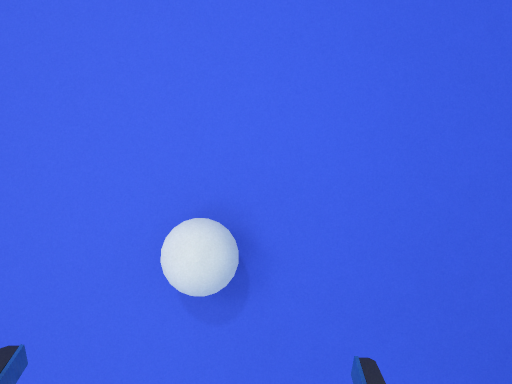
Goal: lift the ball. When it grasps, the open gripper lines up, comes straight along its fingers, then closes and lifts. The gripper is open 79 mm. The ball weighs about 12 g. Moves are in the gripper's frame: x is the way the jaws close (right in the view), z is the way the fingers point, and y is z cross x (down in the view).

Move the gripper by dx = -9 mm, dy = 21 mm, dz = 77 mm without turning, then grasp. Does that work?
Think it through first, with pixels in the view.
Open fingertips: (100, 257) and (285, 264)
Their height above the table: 19 mm
Way in: clear.
The fingers overlap it by 14 mm from their tips.
Width at the pads: 32 mm
Once gripped, the pads press on it about 15° from head-on.
Weight: about 12 g
Center of mass: (199, 256)
The pads can hold that.
Answer: Yes
